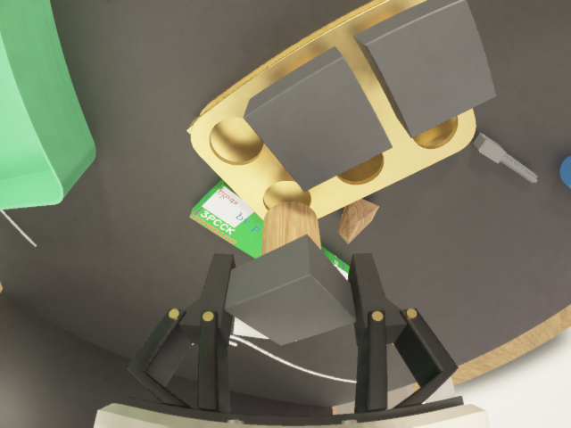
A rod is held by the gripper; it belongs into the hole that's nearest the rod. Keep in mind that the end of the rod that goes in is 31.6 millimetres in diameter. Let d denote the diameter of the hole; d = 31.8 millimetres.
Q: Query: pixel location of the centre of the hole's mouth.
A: [287, 200]

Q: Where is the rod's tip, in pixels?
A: [290, 223]

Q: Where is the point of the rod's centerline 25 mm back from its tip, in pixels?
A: [291, 254]

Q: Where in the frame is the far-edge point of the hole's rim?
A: [287, 218]

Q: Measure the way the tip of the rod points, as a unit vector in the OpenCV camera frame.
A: [0.00, -0.64, 0.77]

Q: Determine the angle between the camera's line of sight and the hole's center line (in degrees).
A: 39.8

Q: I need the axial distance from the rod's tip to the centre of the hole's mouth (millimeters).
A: 24.9

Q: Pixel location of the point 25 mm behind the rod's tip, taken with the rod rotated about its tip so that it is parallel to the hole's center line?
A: [290, 256]

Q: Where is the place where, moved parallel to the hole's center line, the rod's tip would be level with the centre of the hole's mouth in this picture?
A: [290, 196]

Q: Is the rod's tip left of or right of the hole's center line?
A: right

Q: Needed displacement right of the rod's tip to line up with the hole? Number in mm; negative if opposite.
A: -2.3

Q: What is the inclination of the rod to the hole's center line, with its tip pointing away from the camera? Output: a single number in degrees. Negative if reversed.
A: +3.0

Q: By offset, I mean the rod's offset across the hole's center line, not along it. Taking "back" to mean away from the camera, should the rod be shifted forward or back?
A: back

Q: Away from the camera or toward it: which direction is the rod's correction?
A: Away from the camera.

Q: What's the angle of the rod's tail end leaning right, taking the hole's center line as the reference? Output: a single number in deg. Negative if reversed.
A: +1.0
